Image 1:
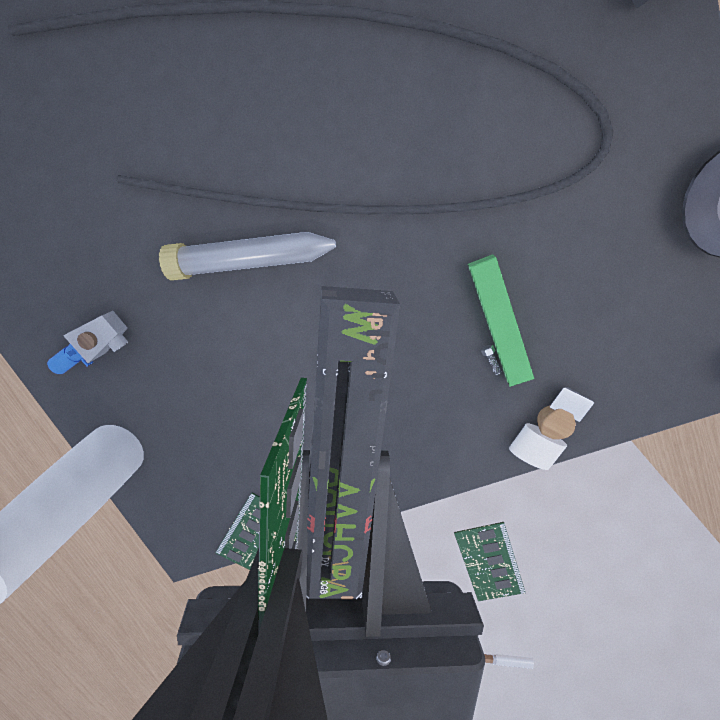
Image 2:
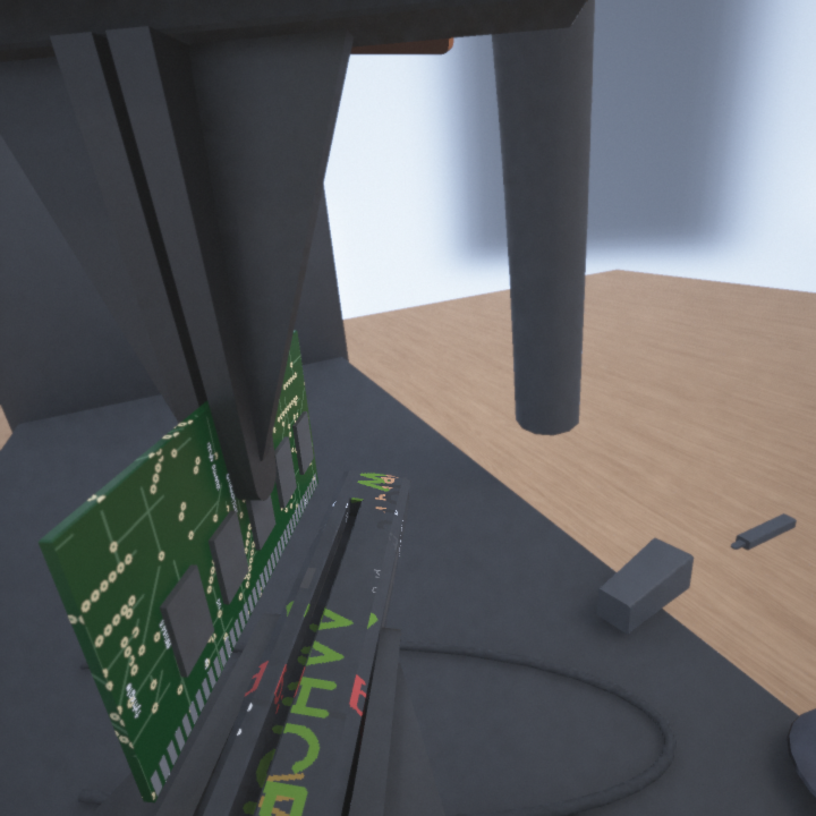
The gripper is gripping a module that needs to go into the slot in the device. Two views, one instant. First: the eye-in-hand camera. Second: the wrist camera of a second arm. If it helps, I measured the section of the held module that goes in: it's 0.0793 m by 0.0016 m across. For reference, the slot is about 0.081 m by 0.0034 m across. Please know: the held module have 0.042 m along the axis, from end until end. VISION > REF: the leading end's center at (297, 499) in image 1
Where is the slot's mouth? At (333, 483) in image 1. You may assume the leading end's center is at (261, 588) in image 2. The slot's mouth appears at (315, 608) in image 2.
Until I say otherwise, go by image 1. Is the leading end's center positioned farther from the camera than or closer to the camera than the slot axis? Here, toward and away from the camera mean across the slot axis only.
farther
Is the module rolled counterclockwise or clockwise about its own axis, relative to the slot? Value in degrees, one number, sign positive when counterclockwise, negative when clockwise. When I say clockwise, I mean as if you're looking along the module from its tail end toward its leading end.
0
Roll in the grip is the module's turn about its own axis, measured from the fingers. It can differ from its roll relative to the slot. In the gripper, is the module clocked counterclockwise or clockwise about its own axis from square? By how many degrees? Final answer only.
0 degrees
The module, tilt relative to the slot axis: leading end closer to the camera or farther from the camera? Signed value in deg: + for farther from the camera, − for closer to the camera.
1
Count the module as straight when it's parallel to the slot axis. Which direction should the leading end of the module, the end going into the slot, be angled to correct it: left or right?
left
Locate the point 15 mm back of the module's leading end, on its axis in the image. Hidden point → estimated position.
(287, 536)
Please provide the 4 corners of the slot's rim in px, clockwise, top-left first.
(338, 362), (350, 362), (330, 580), (320, 580)
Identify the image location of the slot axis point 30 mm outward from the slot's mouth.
(337, 561)
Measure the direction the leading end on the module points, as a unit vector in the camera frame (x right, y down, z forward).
[0.05, -0.38, 0.92]
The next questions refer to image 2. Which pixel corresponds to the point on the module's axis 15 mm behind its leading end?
(248, 526)
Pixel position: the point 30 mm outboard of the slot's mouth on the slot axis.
(317, 485)
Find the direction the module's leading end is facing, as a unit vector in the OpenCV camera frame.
[0.05, 0.92, 0.40]
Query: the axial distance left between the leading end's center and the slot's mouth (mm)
5.2 mm
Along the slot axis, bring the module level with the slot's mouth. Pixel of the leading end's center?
(262, 607)
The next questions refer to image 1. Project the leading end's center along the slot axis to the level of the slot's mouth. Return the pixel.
(298, 487)
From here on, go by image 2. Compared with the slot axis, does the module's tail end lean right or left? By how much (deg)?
left, 7 degrees
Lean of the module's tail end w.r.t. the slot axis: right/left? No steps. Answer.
left
